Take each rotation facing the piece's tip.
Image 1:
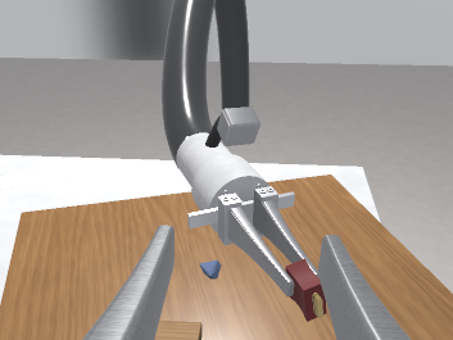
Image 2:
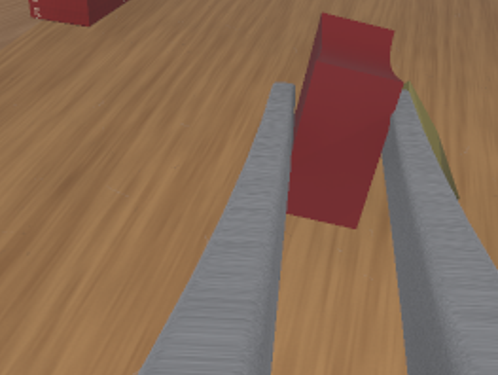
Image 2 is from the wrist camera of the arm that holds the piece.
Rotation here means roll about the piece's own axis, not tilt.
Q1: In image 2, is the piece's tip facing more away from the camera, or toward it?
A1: away
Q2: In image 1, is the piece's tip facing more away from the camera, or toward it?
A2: toward
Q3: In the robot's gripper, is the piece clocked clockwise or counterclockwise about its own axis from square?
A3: counterclockwise
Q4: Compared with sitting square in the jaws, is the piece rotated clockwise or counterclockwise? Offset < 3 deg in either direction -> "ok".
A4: counterclockwise
